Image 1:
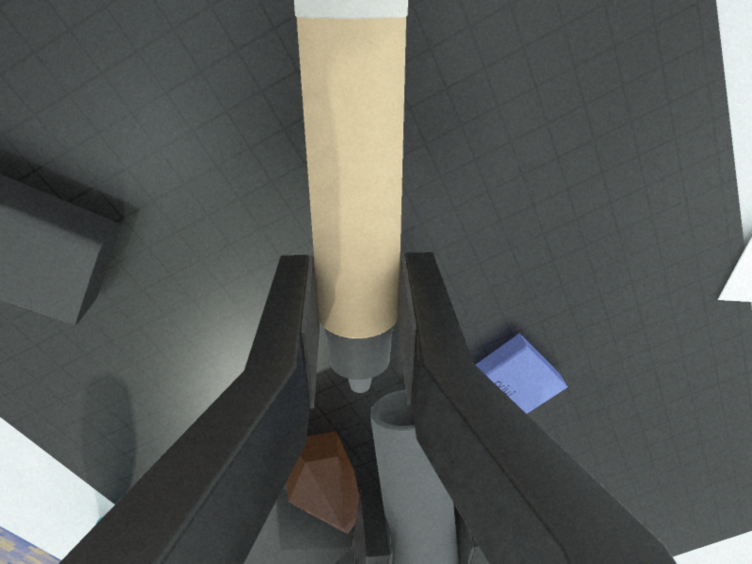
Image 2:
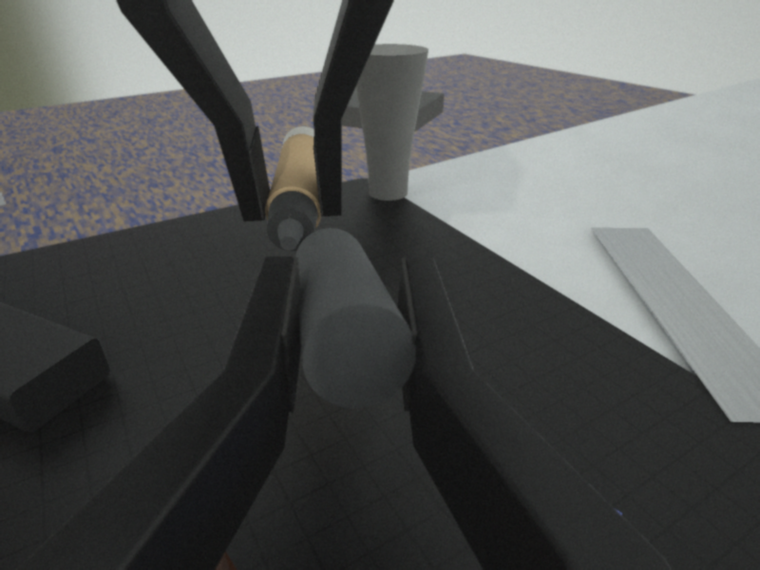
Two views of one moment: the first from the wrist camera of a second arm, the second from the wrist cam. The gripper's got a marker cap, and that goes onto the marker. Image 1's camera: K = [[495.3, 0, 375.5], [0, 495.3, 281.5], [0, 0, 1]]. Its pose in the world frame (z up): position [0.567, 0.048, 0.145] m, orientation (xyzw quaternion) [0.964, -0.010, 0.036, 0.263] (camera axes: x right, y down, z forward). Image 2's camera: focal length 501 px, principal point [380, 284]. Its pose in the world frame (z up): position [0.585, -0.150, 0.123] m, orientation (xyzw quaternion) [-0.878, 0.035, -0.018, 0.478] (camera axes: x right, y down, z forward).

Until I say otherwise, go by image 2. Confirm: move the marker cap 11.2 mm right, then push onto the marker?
No. That move goes the wrong way. Swing the marker cap's rear end 4 degrees left and 14 degrees away from the camera, pivoting on its leading end. Shift the marker cap 11.2 mm left. Then guide it straight on.

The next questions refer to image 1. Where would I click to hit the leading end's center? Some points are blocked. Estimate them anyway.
[406, 407]

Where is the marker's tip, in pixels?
[360, 386]

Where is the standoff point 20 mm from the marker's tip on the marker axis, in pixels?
[361, 447]

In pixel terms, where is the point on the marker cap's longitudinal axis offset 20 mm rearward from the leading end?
[415, 476]

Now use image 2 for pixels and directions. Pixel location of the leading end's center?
[330, 262]

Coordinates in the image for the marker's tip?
[288, 243]

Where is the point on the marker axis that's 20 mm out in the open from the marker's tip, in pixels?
[282, 283]

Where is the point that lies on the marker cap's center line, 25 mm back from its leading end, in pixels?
[340, 294]

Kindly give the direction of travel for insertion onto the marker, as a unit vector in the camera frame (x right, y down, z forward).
[-0.08, -0.54, 0.84]

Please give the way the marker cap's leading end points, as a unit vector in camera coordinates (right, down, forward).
[-0.18, -0.32, 0.93]

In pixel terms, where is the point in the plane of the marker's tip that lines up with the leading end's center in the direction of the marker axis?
[330, 246]

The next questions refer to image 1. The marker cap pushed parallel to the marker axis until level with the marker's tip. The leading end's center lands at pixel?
[407, 380]

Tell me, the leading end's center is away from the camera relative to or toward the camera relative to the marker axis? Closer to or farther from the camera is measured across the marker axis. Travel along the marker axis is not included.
away

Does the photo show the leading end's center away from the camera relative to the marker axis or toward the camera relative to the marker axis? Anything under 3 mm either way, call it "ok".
ok
